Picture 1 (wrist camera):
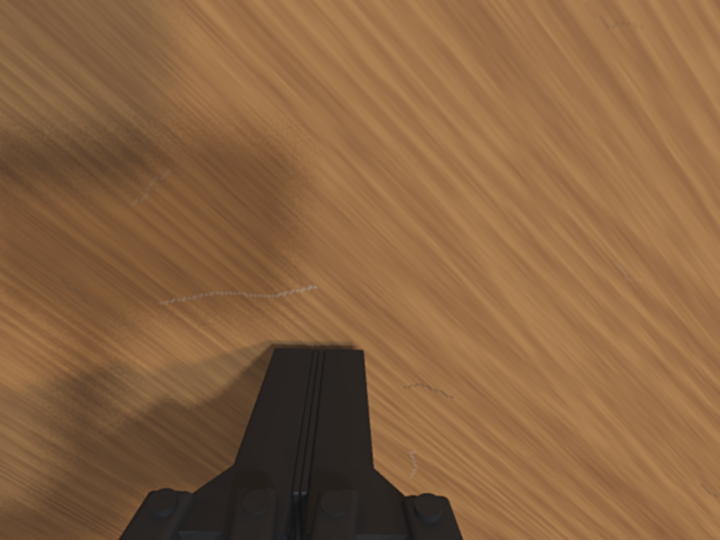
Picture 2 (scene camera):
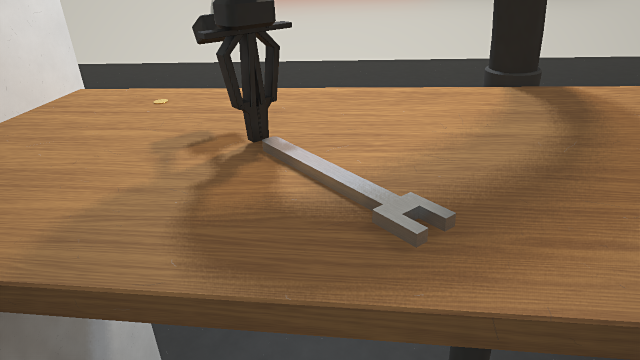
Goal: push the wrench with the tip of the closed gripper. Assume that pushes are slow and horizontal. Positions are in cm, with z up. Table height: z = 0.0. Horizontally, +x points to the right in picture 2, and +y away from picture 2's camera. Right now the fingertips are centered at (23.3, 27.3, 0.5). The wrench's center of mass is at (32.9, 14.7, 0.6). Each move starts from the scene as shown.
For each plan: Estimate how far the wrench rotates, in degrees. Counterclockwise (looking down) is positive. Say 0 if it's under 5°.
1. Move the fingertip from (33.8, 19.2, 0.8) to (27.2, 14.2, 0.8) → 33
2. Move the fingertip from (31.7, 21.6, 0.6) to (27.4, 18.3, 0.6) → 19
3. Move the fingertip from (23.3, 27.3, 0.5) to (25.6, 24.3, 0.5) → 0
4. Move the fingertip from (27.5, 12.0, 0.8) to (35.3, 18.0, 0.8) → -26
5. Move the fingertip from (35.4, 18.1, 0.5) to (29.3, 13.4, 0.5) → 25
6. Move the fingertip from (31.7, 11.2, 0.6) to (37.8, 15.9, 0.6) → 27
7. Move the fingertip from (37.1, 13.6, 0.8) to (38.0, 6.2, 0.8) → -14
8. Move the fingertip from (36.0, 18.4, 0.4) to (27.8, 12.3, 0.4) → 31
